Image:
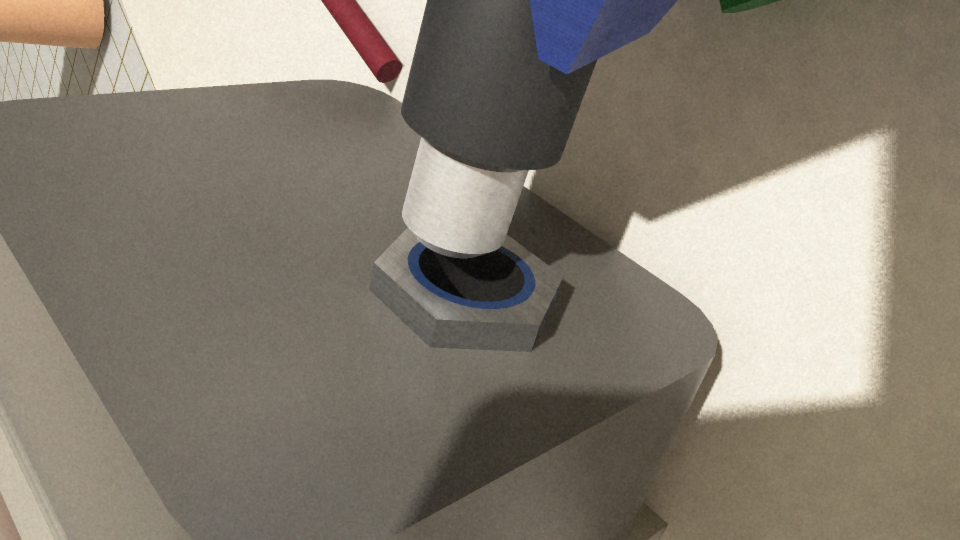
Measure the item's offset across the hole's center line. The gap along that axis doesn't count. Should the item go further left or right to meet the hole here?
right

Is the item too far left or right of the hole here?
left

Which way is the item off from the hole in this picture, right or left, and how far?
Left, 3.4 mm

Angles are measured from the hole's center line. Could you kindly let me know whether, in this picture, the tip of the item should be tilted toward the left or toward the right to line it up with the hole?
The tip should be tilted toward the right.

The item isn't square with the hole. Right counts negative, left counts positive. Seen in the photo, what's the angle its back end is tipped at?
-3°

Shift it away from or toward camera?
Toward

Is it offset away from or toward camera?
Away

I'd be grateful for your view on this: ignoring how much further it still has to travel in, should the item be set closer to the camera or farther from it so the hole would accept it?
closer
